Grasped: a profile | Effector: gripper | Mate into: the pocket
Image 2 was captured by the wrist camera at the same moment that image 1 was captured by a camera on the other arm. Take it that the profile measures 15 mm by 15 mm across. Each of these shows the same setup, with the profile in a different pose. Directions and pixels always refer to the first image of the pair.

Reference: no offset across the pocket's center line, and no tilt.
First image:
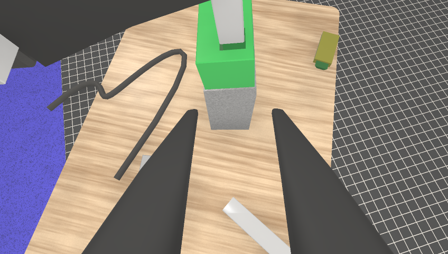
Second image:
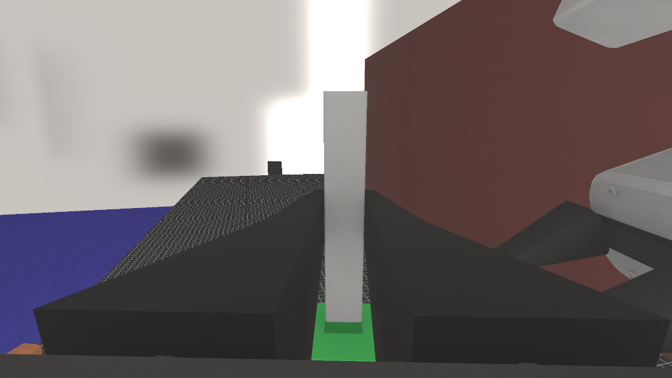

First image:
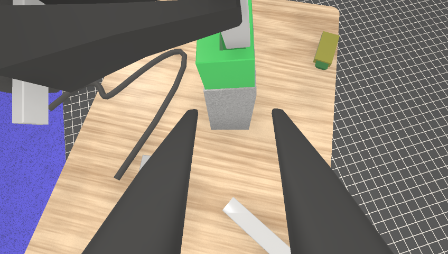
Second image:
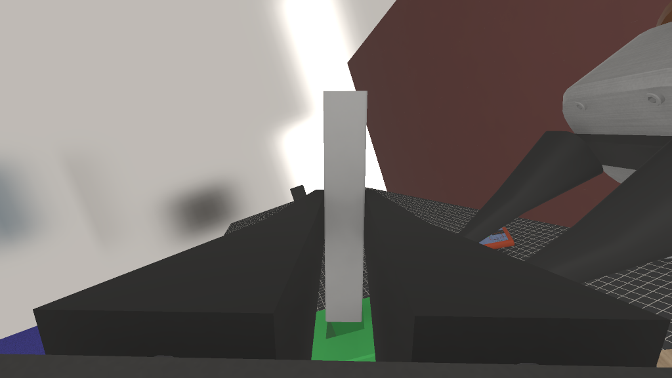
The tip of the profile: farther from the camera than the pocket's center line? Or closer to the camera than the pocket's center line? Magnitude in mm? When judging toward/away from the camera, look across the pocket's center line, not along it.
closer, 0.5 mm

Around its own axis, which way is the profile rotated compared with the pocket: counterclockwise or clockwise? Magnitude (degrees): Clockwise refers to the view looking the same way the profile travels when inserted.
0 degrees

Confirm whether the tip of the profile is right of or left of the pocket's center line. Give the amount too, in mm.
right, 3.5 mm
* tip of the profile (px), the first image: (237, 35)
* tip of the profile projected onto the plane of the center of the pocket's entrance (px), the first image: (238, 38)

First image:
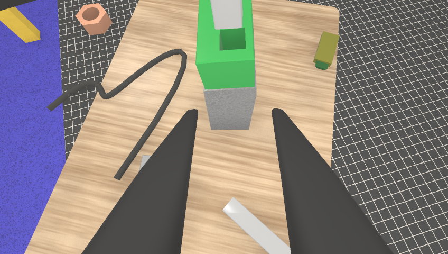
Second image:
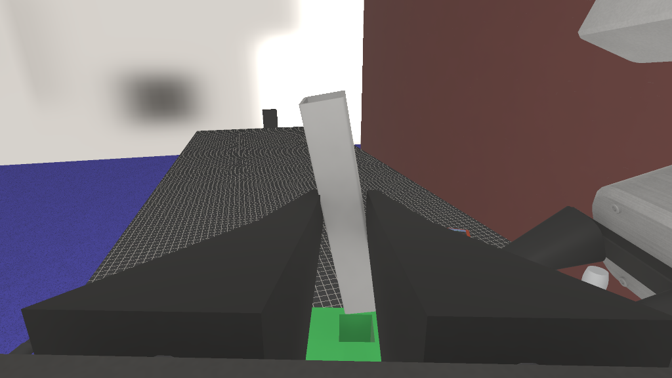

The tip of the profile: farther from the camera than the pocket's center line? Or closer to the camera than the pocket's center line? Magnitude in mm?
closer, 1.9 mm

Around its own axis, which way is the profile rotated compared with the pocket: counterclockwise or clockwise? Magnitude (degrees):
clockwise, 2 degrees

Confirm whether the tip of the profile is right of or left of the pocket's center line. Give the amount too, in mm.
left, 0.6 mm
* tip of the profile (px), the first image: (229, 19)
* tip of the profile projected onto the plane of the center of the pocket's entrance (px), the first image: (231, 41)

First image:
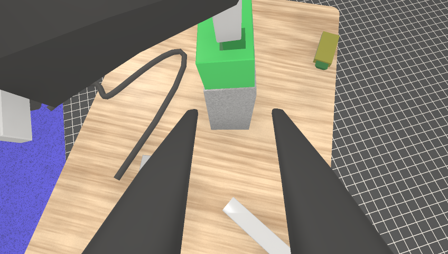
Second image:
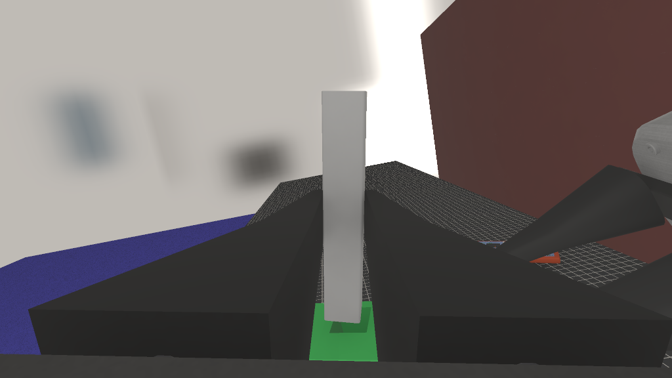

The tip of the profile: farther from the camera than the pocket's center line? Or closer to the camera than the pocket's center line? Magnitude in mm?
farther, 1.7 mm

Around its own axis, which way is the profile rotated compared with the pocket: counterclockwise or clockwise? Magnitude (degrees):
counterclockwise, 5 degrees

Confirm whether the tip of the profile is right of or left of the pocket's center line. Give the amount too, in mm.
left, 2.2 mm
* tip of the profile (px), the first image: (227, 29)
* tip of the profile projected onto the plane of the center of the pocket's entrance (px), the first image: (228, 37)

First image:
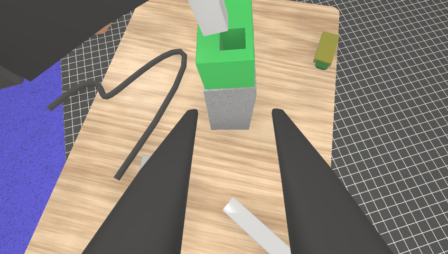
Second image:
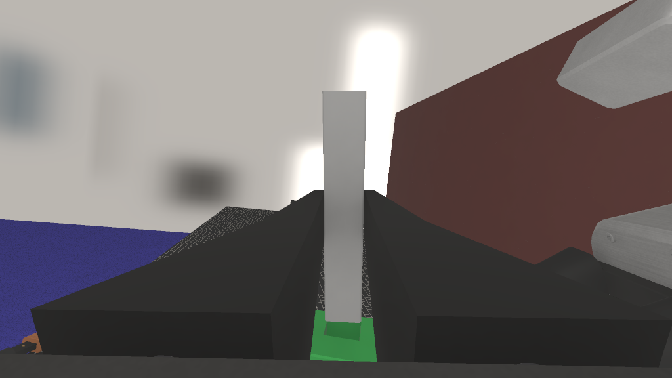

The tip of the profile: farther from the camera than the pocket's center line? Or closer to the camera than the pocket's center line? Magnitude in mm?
farther, 1.4 mm

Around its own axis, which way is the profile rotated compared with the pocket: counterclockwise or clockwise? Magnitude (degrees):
counterclockwise, 2 degrees

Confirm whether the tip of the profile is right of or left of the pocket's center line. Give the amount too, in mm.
left, 8.6 mm
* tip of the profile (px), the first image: (215, 24)
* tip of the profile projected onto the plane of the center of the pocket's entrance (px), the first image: (218, 39)

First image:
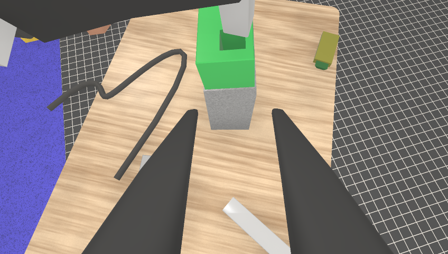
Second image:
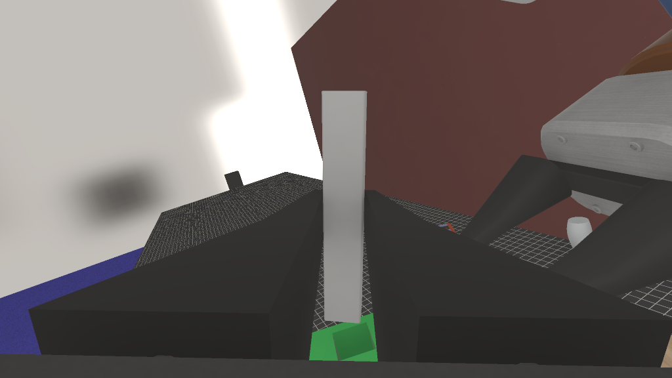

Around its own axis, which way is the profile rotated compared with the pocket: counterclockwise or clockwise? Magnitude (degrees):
clockwise, 16 degrees

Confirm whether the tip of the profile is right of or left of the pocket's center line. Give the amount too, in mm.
right, 4.6 mm
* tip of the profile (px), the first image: (238, 23)
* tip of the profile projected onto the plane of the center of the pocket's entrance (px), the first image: (239, 38)
